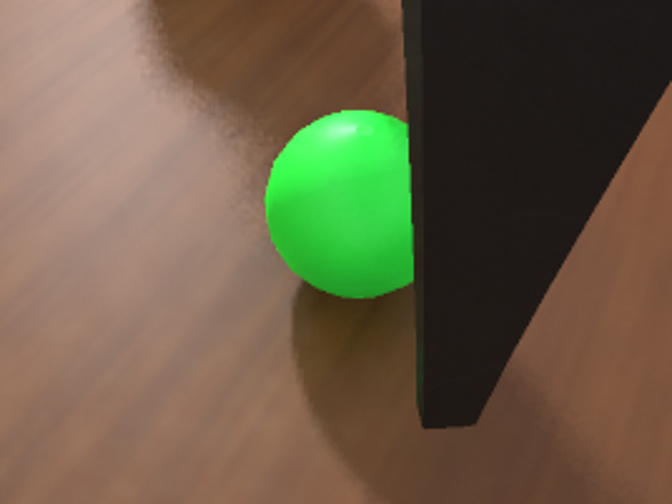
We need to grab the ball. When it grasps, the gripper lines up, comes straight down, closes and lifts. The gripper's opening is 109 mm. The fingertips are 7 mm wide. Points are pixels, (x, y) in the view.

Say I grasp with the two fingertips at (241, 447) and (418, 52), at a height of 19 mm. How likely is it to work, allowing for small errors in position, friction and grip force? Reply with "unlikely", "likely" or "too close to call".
likely
